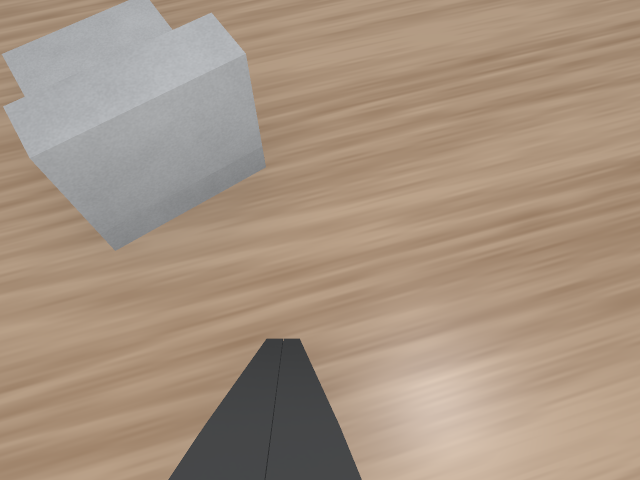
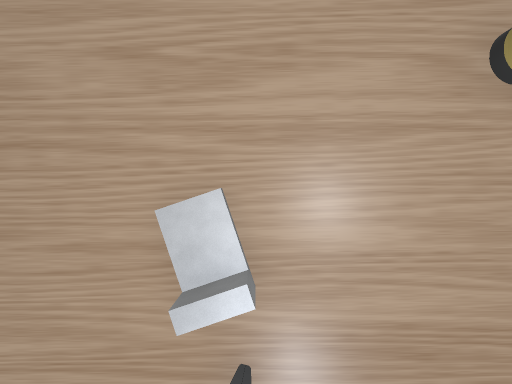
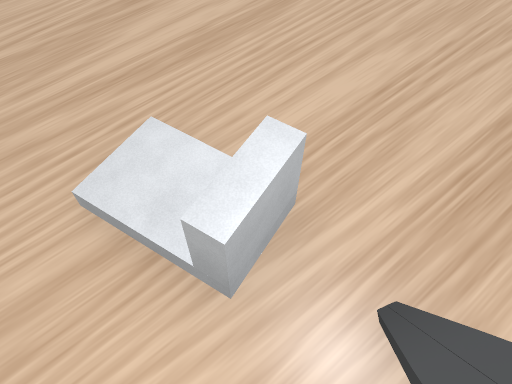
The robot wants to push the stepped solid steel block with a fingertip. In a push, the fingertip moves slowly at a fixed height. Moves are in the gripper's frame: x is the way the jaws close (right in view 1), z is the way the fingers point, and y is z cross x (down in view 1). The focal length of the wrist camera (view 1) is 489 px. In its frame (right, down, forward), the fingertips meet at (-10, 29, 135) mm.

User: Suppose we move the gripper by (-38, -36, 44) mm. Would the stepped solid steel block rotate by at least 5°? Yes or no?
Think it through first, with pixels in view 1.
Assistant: The push goes from (283, 345) to (173, 170).
In view 1, it goes mostly up.
The center of mass is at (138, 116). Projected to the push's height, it's at (148, 136).
The push's line passes through the center of mass.
Pushing up, through the center of mass, slides it with almost no turn.
Answer: No

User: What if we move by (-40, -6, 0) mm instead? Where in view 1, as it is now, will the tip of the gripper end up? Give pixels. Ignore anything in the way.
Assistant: (136, 328)
